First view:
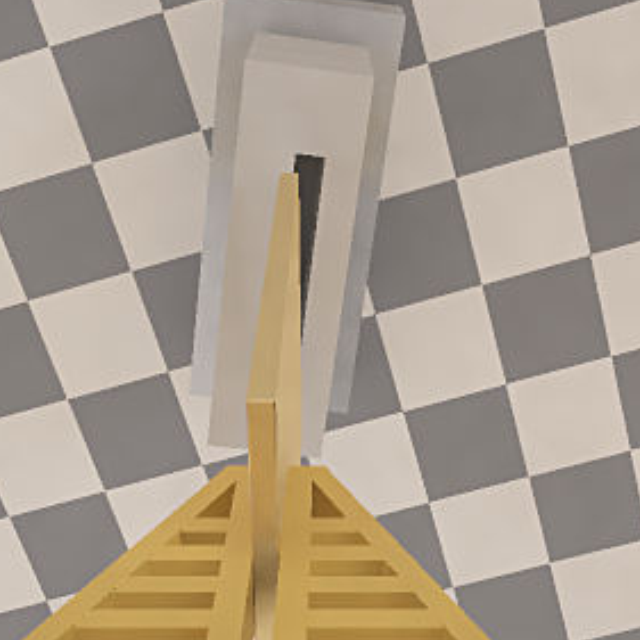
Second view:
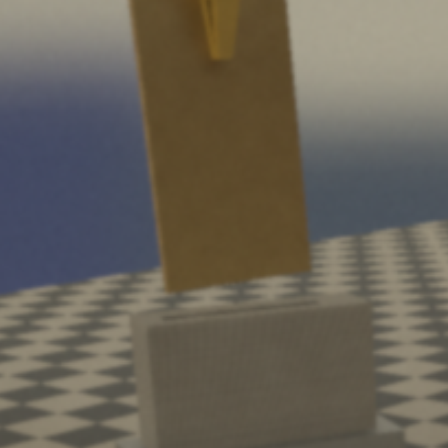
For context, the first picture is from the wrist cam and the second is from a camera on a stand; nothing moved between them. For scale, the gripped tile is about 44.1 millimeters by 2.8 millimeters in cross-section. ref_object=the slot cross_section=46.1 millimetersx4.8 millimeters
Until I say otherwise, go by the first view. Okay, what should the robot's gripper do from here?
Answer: Tilt the gripped tile's back end 2 degrees toward the camera, pivoting on its tip. Turn it 8 degrees clockwise, as seen from its back end. Then slide it straight in.
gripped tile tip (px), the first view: x=291, y=308
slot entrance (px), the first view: x=293, y=293
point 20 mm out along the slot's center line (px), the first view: x=290, y=332
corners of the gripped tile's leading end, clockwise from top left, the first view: x=280, y=172, x=298, y=172, x=302, y=432, x=285, y=432
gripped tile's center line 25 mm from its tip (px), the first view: x=286, y=368
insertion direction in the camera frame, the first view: [-0.01, -0.43, 0.90]
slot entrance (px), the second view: x=242, y=310
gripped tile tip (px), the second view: x=240, y=281
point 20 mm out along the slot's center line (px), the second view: x=237, y=239
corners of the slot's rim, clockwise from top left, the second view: x=159, y=317, x=315, y=300, x=321, y=303, x=164, y=320
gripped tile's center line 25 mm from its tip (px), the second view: x=230, y=192
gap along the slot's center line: 8.1 mm
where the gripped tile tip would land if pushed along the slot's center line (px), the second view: x=242, y=310
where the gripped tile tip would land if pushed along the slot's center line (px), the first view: x=292, y=293
